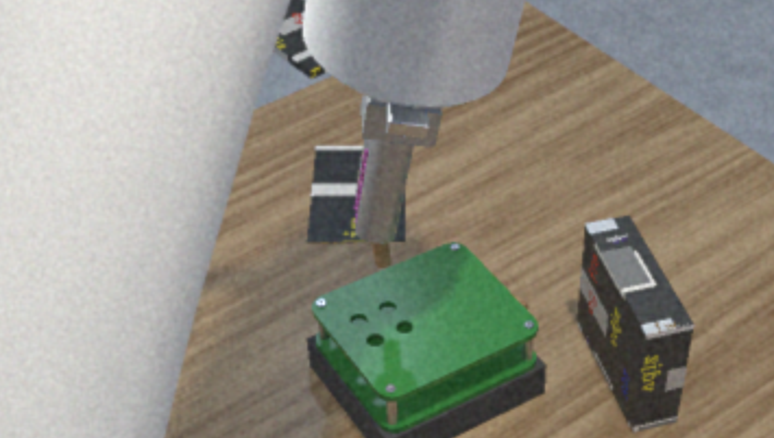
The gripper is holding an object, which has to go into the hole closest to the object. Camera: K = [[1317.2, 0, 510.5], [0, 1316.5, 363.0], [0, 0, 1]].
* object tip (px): [383, 262]
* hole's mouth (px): [387, 307]
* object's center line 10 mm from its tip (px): [380, 247]
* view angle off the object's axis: 44°
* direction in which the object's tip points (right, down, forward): [0.04, 0.63, 0.78]
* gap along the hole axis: 27.1 mm
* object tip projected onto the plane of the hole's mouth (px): [385, 304]
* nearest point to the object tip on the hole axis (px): [385, 265]
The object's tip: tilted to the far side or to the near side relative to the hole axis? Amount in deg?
Unclear from this view: somewhere between 8° to the near side and 25° to the far side. I'd look again from closer, or from another side.
